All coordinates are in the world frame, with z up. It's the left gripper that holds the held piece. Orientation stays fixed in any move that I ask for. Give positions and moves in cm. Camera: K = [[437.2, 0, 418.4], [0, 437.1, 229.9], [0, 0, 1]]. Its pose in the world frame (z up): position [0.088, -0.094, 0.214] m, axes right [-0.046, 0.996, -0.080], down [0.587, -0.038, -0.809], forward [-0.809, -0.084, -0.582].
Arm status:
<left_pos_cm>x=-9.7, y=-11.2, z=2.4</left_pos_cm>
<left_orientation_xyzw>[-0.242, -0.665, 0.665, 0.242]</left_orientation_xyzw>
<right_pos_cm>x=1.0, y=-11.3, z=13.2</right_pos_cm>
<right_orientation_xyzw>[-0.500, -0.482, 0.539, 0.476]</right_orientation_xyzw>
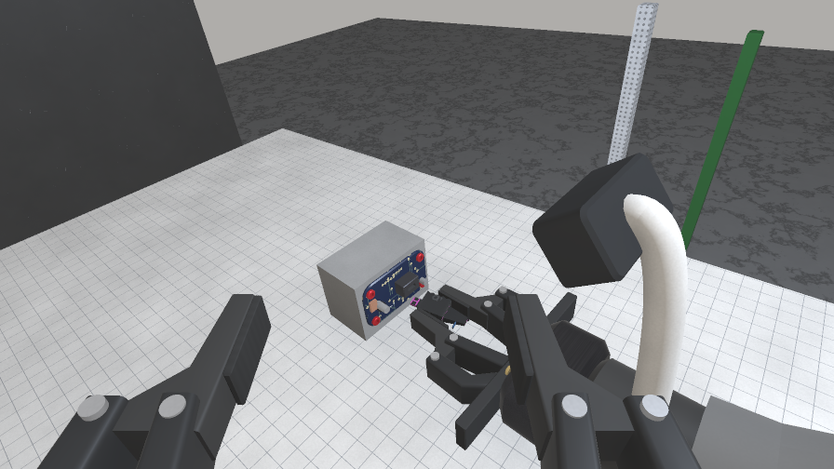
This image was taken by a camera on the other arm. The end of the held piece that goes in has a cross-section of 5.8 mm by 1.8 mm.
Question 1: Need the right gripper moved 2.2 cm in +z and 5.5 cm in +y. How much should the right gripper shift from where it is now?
x=0.0, y=5.5, z=2.2
